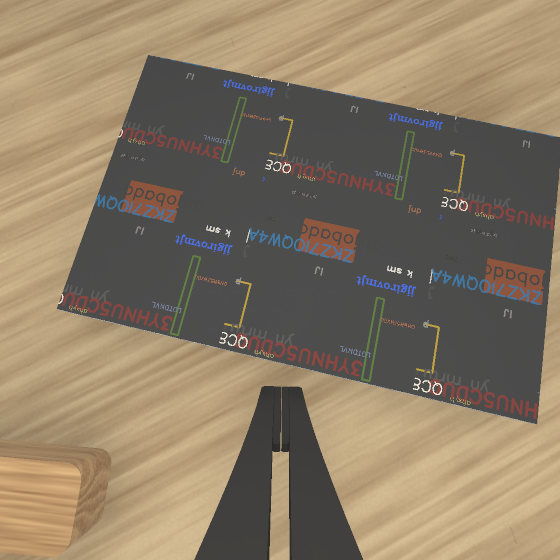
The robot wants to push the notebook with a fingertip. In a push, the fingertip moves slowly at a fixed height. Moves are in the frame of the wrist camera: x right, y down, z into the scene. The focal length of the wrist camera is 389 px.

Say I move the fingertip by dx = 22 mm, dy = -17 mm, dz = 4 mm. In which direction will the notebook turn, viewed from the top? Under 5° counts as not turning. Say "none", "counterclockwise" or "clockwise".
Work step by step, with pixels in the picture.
The push goes from [281, 390] to [351, 335].
In the picture, it goes mostly right.
The center of mass is at [319, 226].
The push's line passes below the center of mass.
Pushing right, below the center of mass, turns it counterclockwise.
Answer: counterclockwise

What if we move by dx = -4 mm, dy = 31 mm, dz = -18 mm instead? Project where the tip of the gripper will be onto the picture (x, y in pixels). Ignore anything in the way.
[266, 526]
